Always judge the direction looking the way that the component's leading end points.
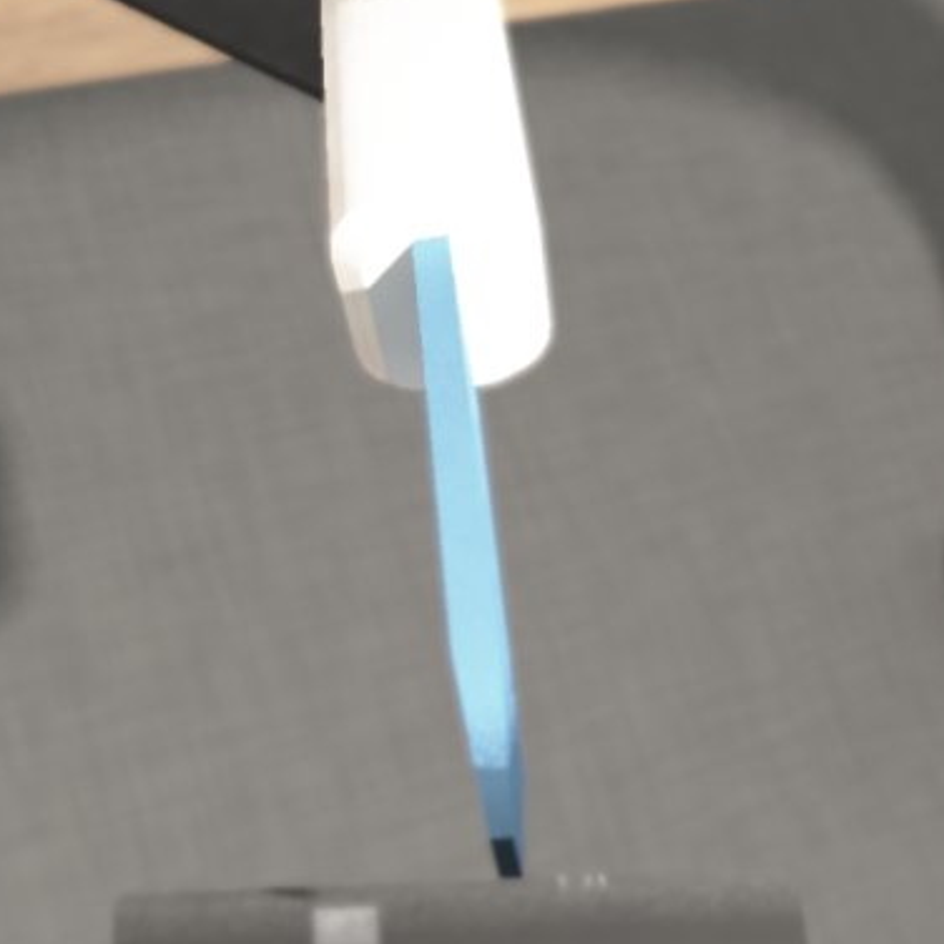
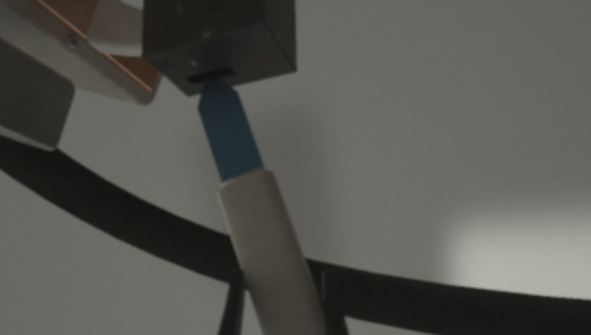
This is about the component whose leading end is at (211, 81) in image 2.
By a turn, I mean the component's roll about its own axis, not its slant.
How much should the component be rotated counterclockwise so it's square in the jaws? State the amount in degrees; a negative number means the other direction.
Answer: -11

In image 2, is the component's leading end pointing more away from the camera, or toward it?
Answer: Away
